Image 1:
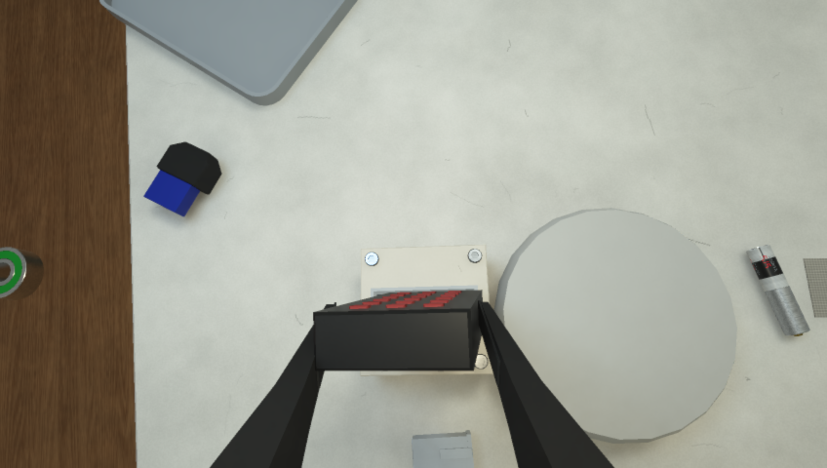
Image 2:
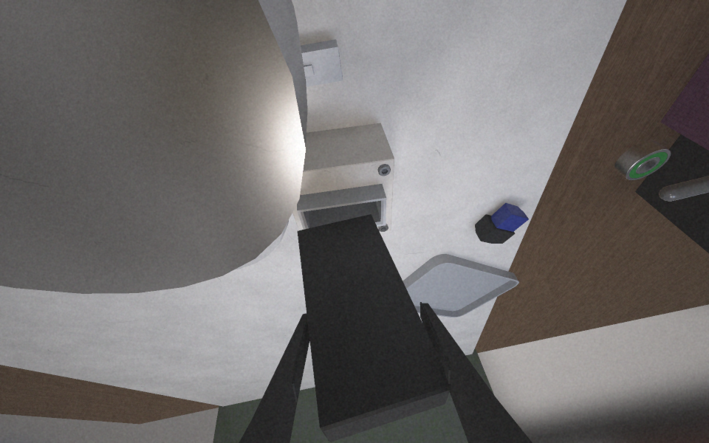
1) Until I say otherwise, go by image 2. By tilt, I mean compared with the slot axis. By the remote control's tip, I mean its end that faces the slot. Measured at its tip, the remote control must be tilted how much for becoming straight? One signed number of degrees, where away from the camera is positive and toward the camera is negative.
-9°
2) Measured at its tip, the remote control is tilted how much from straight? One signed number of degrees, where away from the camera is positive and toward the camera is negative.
+9°
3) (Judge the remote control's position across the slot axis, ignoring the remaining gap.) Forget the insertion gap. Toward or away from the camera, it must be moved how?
Toward the camera
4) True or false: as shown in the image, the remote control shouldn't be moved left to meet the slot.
True
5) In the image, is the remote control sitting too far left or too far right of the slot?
Left
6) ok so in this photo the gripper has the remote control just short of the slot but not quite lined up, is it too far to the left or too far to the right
too far to the left
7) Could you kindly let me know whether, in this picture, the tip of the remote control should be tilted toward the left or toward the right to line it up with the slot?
The tip should be tilted toward the right.
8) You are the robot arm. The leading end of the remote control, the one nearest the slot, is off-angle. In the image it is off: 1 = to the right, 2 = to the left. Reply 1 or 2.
2
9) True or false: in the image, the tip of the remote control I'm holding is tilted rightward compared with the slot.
False
